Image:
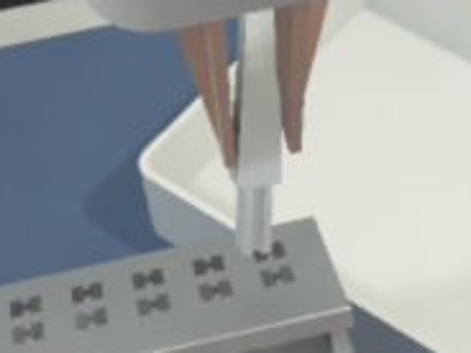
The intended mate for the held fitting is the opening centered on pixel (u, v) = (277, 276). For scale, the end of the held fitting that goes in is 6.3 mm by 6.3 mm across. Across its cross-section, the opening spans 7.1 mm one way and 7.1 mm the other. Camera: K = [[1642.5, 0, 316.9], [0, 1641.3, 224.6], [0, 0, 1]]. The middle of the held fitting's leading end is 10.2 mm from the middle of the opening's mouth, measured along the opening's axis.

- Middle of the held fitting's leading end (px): (253, 248)
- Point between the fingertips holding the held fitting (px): (256, 141)
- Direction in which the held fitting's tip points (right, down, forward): [-0.04, 0.88, 0.48]
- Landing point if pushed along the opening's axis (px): (260, 286)
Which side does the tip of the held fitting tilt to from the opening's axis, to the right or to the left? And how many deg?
Left, 11°
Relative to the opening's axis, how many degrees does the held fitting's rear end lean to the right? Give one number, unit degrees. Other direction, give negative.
11
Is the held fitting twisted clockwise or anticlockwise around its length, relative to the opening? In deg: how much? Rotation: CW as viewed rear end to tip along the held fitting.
Can't tell exactly from this view: probably between 16° clockwise and 25° anticlockwise. A closer look or another angle would help.
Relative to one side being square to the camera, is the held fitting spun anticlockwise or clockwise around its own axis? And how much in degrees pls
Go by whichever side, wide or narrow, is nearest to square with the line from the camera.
Unclear from this view: probably between 19° clockwise and 22° anticlockwise. A closer look or another angle would help.
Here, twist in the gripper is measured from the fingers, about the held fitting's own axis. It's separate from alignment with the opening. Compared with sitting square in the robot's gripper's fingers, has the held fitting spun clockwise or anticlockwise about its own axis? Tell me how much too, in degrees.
Can't tell exactly from this view: somewhere between 18° clockwise and 23° anticlockwise. A closer look or another angle would help.
